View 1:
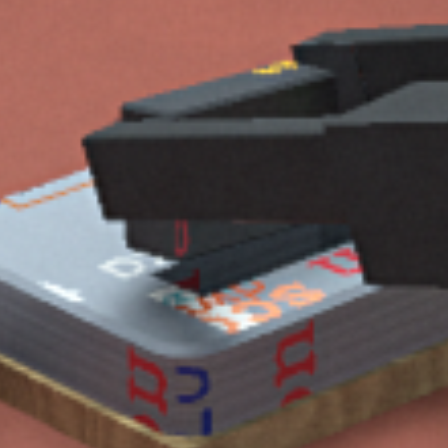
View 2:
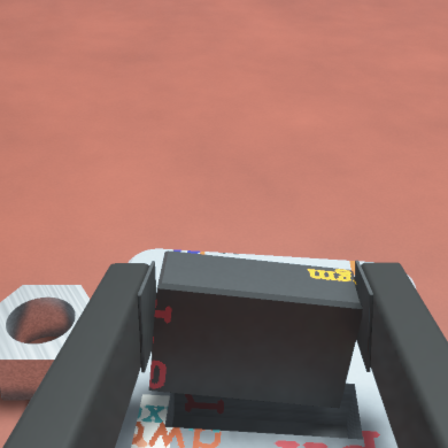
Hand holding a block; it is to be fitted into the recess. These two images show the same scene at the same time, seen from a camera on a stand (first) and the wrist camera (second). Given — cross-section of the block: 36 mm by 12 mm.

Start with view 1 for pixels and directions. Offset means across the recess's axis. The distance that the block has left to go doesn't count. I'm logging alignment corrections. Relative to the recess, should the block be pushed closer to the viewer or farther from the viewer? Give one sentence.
It should be pushed farther from the viewer.
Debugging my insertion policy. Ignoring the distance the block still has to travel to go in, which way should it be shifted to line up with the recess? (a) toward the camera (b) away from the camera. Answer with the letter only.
b
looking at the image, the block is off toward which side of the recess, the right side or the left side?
the left side
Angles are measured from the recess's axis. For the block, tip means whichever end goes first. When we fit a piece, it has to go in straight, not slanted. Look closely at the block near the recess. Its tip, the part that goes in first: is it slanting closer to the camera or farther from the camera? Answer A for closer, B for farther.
A
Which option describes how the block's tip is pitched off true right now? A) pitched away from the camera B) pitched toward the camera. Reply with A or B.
B
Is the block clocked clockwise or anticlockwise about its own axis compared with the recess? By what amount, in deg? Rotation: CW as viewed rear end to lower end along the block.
anticlockwise, 1°
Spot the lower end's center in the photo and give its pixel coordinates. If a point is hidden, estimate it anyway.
(234, 233)
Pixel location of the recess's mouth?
(262, 253)
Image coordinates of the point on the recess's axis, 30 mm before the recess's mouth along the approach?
(260, 79)
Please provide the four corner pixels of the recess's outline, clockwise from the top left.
(148, 274), (319, 210), (374, 233), (202, 298)
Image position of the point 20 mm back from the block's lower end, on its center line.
(229, 112)
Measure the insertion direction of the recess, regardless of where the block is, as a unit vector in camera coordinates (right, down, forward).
[0.04, 0.89, 0.46]
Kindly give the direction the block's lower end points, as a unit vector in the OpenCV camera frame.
[0.05, 0.94, 0.35]
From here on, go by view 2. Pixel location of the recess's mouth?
(264, 404)
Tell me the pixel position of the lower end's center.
(244, 379)
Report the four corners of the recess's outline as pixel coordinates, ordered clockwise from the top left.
(173, 372), (354, 383), (363, 439), (164, 426)
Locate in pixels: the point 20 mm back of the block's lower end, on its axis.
(257, 295)
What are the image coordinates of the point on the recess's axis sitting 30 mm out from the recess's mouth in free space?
(275, 286)
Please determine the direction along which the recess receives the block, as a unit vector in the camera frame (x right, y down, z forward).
[-0.05, 0.86, 0.50]
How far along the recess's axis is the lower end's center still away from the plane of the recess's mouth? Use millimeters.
4.1 mm
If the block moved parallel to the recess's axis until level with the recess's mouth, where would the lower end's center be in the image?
(243, 394)
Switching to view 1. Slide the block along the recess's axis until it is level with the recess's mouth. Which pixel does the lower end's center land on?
(234, 256)
